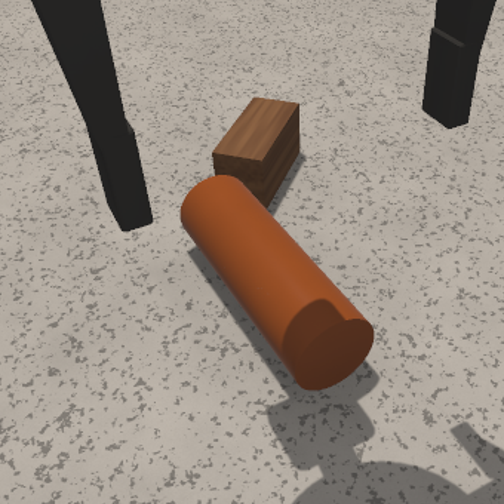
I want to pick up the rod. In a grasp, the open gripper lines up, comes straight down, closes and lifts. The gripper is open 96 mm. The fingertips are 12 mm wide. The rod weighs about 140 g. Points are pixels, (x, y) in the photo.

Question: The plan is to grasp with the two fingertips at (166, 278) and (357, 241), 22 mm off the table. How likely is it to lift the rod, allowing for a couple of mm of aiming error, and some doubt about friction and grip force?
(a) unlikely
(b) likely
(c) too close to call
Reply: c
